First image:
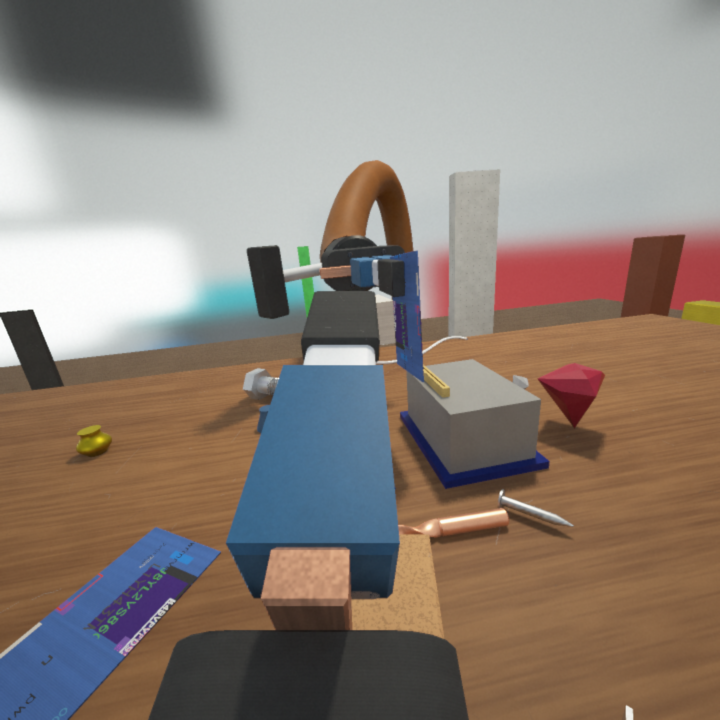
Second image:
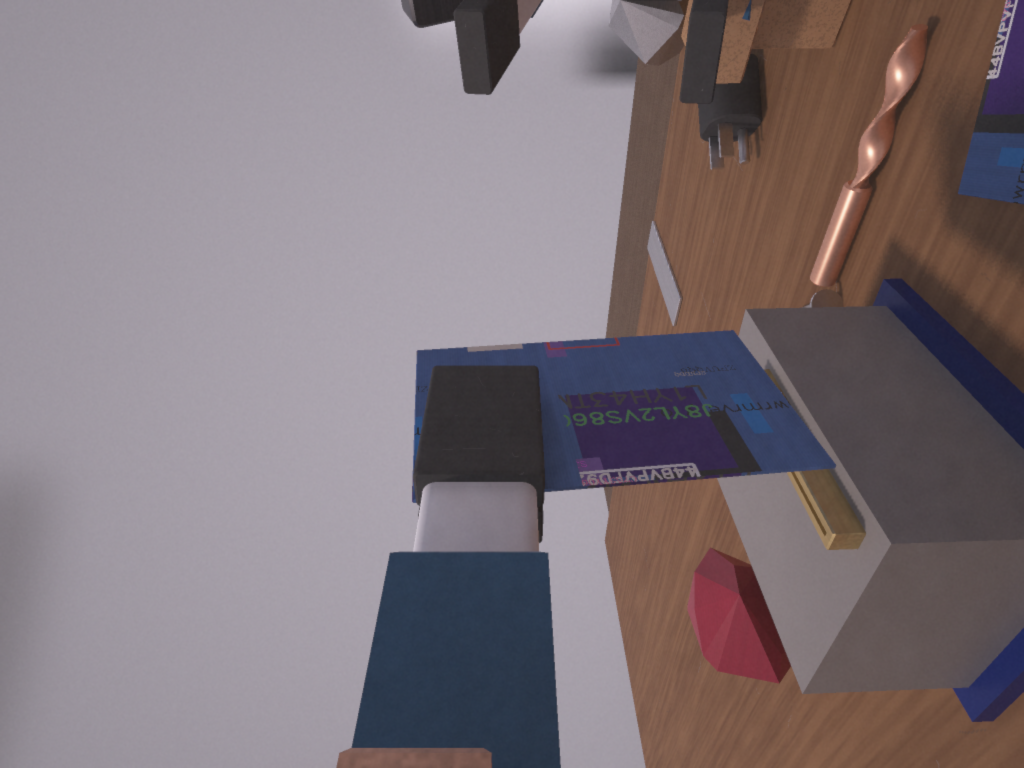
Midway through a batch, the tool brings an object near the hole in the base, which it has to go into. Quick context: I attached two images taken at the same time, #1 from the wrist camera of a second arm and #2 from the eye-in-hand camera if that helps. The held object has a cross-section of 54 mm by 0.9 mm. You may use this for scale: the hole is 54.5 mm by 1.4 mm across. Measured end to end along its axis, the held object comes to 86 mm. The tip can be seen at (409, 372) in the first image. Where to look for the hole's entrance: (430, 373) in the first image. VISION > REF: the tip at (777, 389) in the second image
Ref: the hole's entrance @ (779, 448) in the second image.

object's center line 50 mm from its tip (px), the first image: (405, 306)
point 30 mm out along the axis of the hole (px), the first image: (429, 336)
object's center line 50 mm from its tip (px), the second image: (570, 404)
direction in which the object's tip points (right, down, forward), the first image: [0.09, 0.96, 0.25]
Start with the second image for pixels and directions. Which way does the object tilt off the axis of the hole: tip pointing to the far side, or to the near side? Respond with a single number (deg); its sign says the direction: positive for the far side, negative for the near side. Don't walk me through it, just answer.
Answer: +3
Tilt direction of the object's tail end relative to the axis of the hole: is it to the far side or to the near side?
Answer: near side
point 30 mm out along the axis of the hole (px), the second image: (662, 451)
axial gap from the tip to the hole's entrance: 4 mm
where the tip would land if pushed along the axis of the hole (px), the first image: (409, 377)
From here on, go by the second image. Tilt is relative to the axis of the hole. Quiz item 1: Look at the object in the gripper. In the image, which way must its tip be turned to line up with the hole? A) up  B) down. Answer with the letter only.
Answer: B
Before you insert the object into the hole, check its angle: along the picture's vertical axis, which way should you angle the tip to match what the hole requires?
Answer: Down
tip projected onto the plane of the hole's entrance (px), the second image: (796, 388)
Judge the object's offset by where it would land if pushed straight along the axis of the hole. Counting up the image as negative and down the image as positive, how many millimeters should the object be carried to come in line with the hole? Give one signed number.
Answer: +14 mm
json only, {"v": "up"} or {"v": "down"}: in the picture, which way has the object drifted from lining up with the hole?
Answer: {"v": "up"}
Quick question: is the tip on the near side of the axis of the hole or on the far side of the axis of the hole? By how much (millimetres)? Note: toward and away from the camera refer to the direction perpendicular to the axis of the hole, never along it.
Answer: near side, 10 mm
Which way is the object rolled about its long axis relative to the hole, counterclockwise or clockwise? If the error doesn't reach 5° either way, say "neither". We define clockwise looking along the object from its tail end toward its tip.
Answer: neither
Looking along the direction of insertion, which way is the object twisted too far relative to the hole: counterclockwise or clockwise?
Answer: counterclockwise
